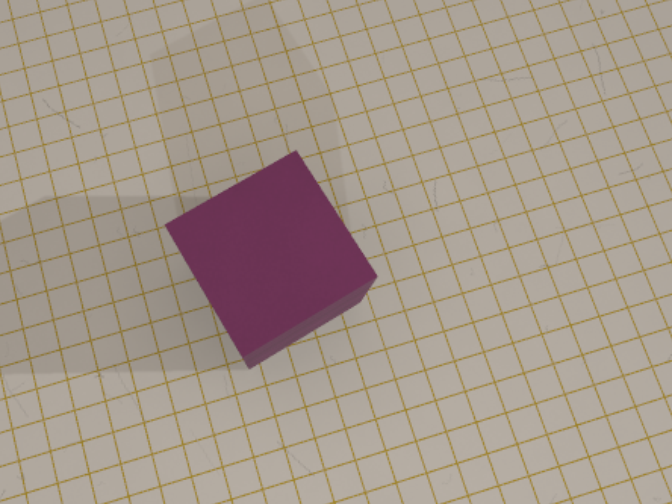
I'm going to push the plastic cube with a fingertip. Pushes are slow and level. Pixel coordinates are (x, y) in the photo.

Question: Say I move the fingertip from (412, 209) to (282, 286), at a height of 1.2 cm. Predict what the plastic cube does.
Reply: It slides, and turns clockwise by about 20° (seen from above).
